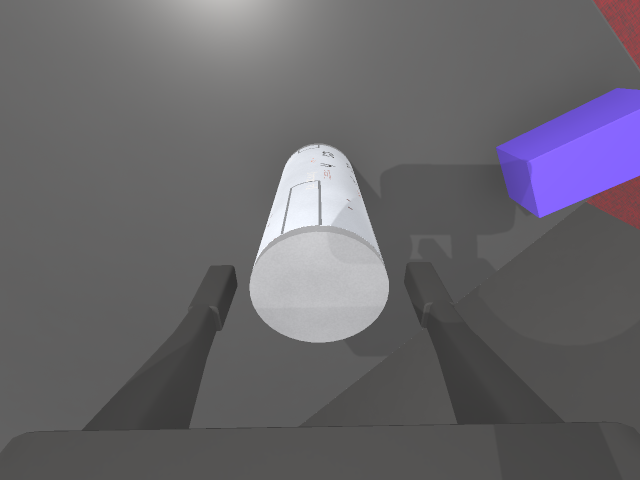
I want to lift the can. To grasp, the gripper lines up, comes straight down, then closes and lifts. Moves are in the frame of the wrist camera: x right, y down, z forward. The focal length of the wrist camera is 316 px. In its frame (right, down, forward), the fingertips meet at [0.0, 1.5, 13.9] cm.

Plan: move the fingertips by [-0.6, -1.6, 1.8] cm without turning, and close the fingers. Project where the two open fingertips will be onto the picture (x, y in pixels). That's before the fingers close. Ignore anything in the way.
[233, 239] and [383, 237]

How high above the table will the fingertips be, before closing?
9.2 cm

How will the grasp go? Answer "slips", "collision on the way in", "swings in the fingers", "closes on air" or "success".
success
